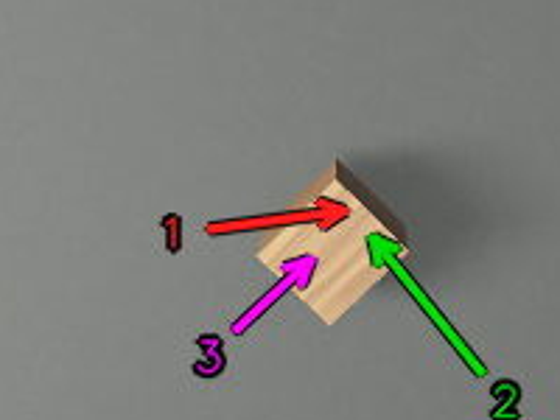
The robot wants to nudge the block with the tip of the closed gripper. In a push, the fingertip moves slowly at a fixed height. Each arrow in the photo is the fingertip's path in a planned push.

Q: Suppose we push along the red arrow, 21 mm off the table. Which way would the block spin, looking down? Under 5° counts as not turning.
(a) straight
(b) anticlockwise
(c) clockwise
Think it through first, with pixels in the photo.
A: The push goes from (210, 229) to (343, 210).
In the photo, it goes mostly right.
The center of mass is at (333, 239). Projected to the push's height, it's at (333, 244).
The push's line passes above the center of mass.
Pushing right, above the center of mass, turns it clockwise.
Answer: c
